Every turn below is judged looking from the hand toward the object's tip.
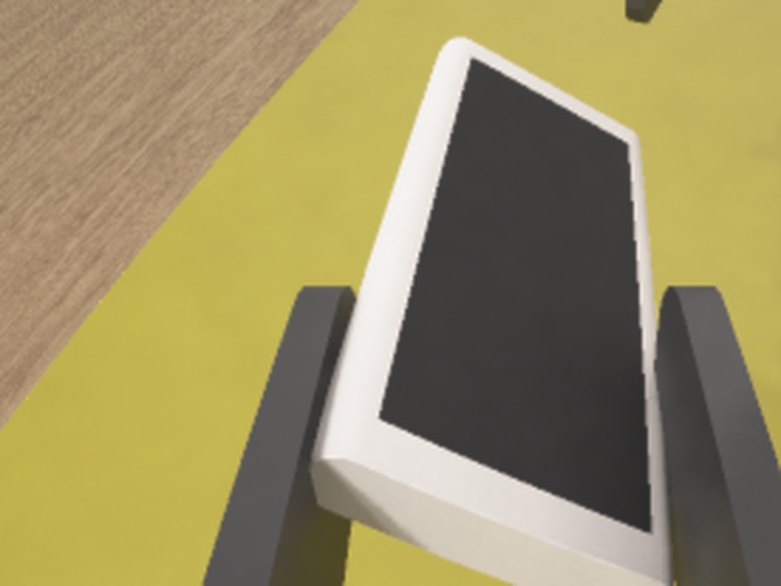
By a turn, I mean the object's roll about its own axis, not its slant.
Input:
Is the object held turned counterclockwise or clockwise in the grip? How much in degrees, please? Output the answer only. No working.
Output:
30° clockwise
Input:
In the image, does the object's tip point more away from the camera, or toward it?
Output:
away
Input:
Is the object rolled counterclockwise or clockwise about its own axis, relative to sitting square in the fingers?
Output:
clockwise
